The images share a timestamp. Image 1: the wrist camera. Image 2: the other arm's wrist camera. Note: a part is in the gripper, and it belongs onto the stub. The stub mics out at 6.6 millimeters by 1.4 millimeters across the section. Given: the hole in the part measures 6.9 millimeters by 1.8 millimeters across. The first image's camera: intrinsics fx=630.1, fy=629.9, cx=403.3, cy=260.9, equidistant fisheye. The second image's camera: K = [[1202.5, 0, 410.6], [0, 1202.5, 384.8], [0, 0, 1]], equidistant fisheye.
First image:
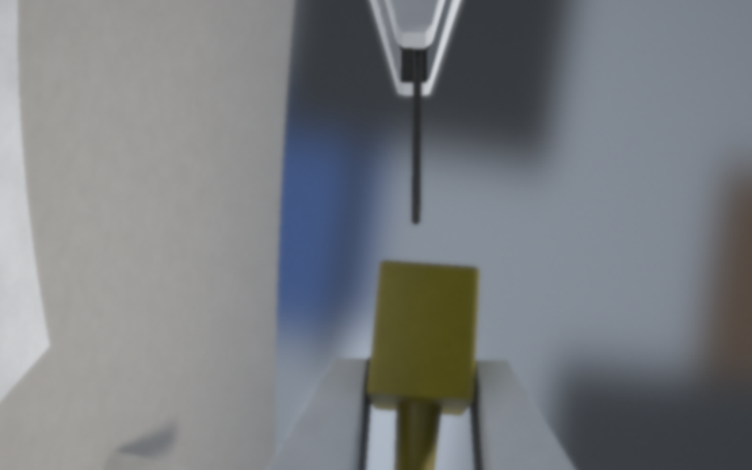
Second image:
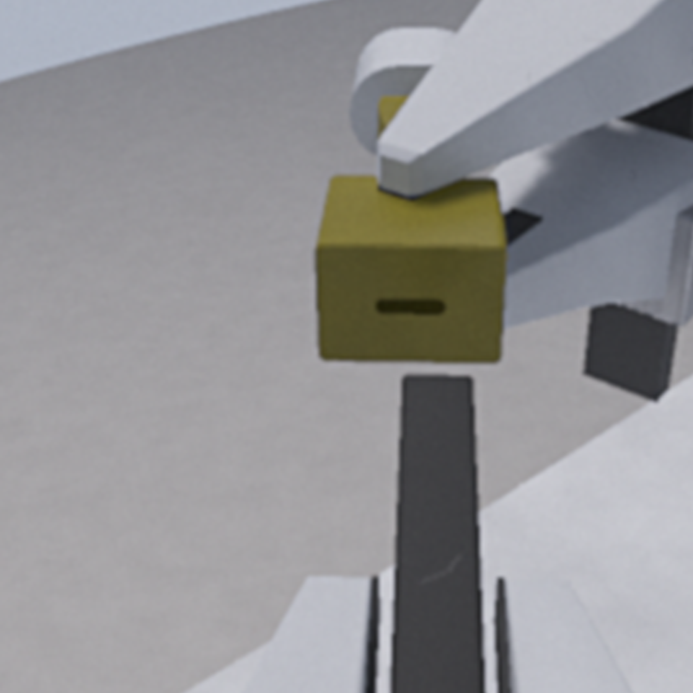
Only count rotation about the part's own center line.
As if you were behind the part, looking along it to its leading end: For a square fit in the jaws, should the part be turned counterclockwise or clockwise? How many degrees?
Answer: 0°
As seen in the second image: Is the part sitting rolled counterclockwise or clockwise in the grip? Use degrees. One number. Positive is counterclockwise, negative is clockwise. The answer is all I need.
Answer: 0
